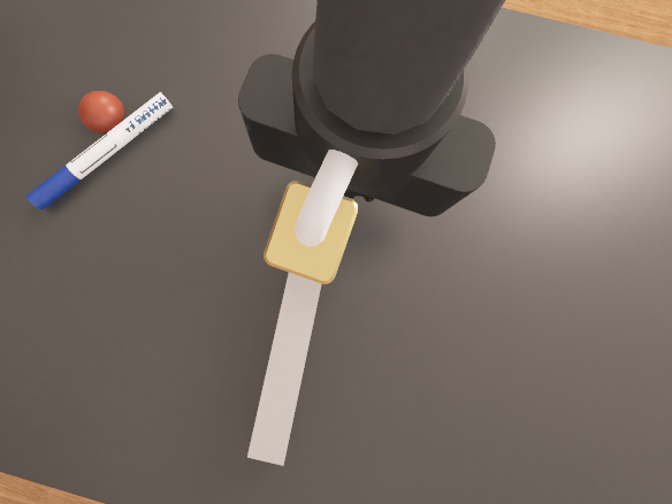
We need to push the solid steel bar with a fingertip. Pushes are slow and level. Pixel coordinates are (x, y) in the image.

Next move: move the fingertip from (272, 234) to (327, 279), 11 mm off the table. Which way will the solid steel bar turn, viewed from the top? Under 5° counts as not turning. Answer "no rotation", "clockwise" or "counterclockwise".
clockwise
